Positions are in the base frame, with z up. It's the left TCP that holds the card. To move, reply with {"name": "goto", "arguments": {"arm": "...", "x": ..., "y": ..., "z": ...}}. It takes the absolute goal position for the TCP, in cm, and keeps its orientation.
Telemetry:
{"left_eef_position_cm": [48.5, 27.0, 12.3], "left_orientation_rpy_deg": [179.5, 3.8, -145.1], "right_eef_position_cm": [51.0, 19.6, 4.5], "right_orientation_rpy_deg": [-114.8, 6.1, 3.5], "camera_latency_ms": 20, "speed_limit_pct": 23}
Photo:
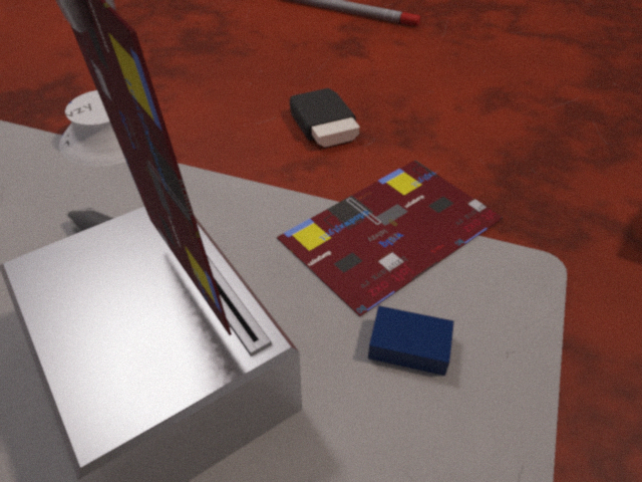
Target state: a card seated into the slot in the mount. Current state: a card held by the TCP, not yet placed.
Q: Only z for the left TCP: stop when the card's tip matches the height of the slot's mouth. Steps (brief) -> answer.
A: Now at [48.5, 27.0, 12.3]
Move by [0.0, 0.0, -0.8]
x: 48.5 + 0.0 = 48.5
y: 27.0 + 0.0 = 27.0
z: 12.3 - 0.8 = 11.5
Final answer: {"name": "goto", "arguments": {"arm": "left", "x": 48.5, "y": 27.0, "z": 11.5}}
